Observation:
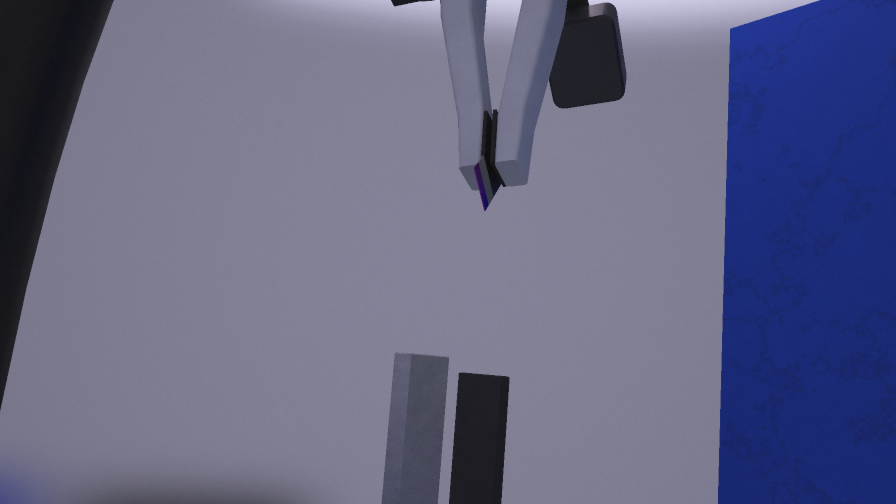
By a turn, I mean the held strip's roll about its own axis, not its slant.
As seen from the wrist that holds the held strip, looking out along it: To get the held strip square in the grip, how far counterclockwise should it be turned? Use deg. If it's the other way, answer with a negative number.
-0.2
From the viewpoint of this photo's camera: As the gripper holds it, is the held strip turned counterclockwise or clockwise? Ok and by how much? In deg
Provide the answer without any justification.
clockwise, 0.2 degrees
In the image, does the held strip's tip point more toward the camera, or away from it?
toward
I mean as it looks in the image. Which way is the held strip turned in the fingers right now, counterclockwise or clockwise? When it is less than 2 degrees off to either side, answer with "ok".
ok
